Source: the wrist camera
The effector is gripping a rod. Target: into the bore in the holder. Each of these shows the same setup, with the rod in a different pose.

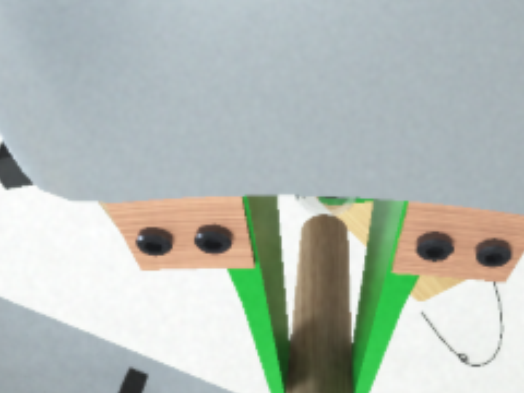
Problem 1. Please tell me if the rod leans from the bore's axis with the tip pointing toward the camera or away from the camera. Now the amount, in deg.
0°
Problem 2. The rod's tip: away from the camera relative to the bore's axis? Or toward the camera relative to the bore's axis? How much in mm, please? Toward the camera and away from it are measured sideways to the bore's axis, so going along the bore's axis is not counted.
0.0 mm
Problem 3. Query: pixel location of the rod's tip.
[324, 234]

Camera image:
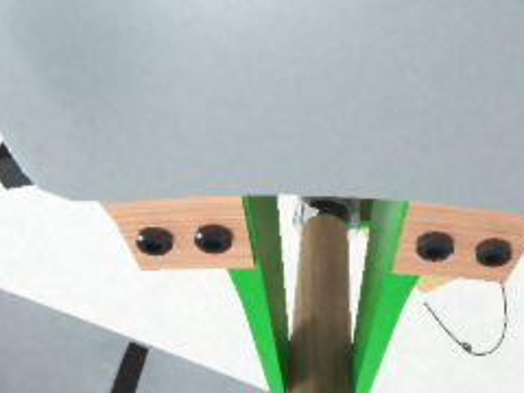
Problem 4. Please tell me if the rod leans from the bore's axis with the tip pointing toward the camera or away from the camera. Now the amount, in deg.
4° away
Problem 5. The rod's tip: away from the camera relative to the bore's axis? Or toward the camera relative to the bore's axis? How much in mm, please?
5.5 mm toward
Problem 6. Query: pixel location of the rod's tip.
[324, 234]

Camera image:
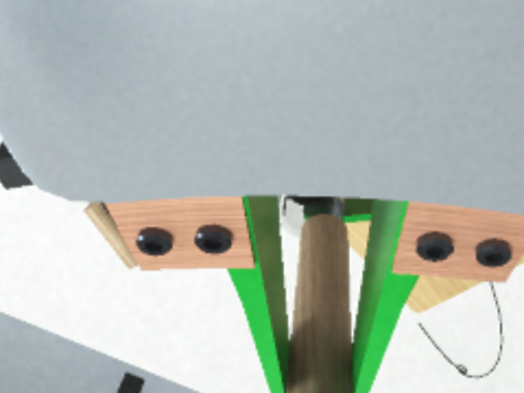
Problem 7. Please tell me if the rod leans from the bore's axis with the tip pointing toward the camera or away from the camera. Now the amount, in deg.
0°
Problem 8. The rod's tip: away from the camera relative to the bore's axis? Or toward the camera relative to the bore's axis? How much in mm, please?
2.4 mm away
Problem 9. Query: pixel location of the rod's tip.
[324, 234]

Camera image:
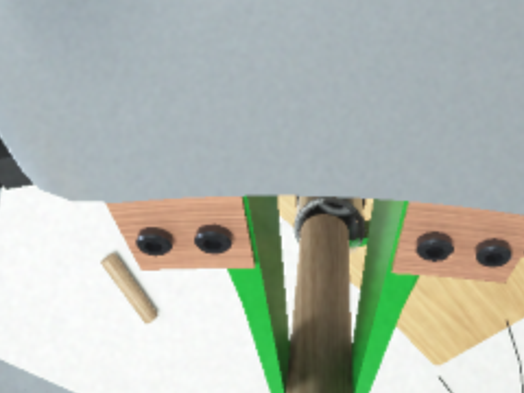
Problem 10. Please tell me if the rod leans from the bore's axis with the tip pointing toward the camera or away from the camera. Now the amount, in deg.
8° toward
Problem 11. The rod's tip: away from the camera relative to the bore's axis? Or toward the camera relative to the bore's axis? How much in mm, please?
0.4 mm away
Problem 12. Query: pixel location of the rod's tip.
[324, 234]

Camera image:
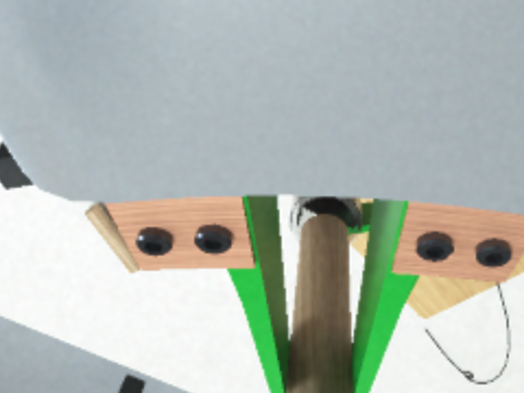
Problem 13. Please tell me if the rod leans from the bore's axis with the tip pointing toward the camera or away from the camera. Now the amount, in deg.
0°
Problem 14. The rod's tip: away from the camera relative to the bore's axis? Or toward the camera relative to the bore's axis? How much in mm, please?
4.8 mm away
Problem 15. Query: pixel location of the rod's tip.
[324, 234]

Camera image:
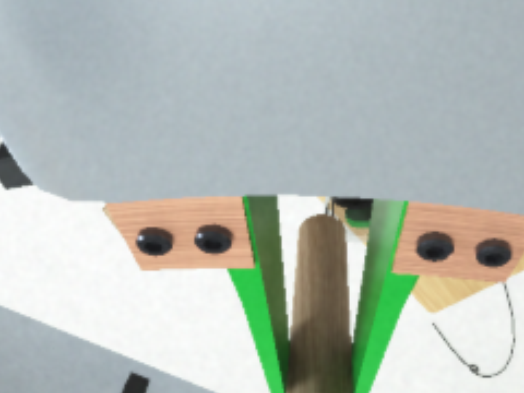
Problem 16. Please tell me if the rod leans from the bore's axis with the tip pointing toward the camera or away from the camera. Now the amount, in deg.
0°
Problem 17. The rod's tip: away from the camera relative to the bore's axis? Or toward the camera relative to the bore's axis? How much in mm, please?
2.6 mm toward
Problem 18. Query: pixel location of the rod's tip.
[322, 234]

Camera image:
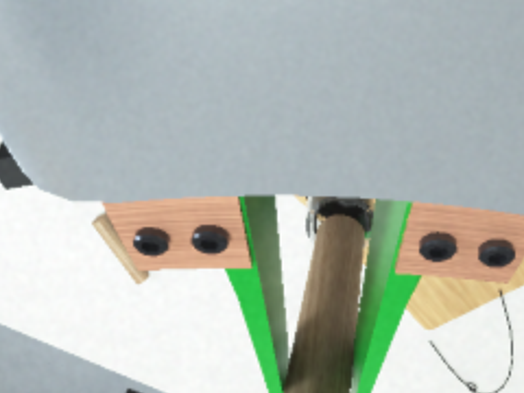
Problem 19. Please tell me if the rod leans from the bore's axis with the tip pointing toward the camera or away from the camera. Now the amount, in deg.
2° toward
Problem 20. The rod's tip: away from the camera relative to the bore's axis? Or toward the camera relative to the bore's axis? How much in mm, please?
2.0 mm away
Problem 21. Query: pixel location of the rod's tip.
[340, 235]

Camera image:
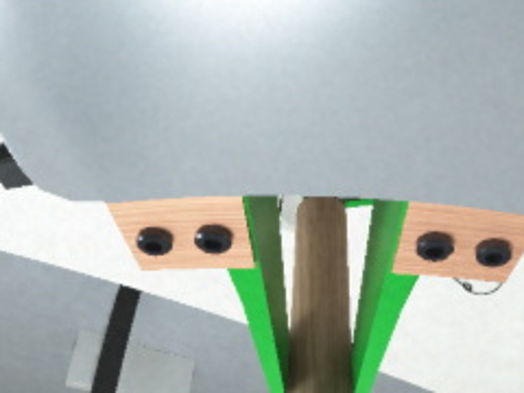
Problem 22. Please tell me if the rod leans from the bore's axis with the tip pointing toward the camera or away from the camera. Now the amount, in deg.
4° away
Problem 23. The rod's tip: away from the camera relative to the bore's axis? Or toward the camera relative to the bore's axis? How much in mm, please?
0.2 mm toward
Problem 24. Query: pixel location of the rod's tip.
[321, 213]
